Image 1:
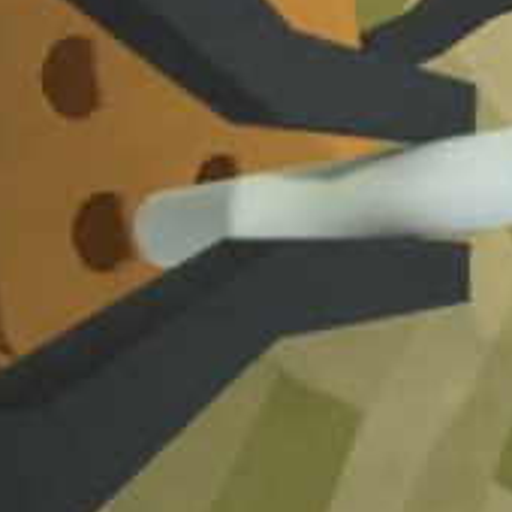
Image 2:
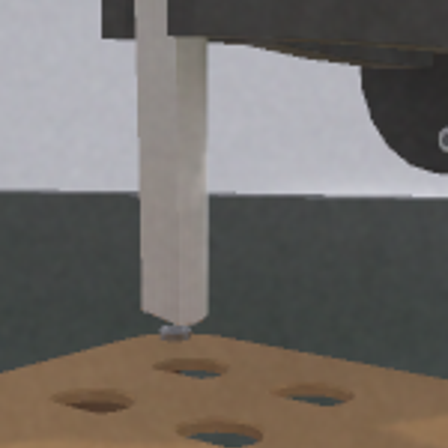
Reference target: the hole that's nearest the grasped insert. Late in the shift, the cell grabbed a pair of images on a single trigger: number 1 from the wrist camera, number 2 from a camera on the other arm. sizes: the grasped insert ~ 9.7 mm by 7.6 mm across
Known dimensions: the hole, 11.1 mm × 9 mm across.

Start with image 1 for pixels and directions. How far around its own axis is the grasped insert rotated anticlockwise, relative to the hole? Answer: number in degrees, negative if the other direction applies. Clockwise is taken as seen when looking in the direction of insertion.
-7.1
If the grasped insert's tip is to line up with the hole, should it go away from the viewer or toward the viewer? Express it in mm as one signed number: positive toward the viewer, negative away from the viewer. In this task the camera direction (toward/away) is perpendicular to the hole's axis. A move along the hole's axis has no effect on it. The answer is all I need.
4
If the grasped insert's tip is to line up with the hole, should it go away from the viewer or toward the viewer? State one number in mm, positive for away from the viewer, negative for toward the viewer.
-4
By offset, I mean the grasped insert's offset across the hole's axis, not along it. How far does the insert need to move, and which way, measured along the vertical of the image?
1 mm toward the bottom
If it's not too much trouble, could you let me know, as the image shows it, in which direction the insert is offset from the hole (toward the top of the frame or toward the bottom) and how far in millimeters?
Toward the top of the frame, 1 mm
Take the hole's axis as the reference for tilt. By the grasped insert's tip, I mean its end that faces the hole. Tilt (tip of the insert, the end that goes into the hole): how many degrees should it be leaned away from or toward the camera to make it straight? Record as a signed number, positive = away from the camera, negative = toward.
6.4°
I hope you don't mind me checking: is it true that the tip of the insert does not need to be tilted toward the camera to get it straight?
Yes
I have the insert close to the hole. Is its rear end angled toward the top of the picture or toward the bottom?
Top
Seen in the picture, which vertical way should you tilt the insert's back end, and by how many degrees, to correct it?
Down, 9.8°
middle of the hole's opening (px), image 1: (108, 232)
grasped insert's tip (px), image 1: (162, 230)
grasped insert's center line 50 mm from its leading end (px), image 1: (457, 184)
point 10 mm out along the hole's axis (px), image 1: (142, 237)
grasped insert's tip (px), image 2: (174, 313)
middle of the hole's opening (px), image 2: (191, 368)
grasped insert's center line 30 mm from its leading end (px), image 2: (172, 111)
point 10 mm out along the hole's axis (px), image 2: (192, 302)
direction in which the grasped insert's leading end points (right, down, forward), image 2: [-0.01, 0.94, 0.34]
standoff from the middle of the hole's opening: 9 mm
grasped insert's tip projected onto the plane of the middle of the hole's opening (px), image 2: (174, 373)
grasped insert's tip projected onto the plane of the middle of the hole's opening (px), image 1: (130, 225)
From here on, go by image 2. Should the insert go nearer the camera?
No
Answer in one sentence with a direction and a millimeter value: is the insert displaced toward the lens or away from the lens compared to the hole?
It is displaced 3 mm toward the lens.
